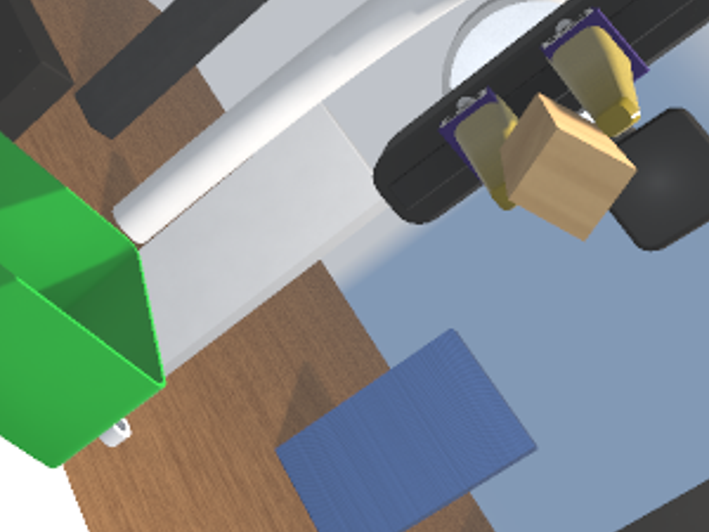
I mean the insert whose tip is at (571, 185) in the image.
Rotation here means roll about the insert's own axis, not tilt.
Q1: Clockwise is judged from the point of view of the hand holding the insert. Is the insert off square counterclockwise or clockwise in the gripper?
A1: clockwise
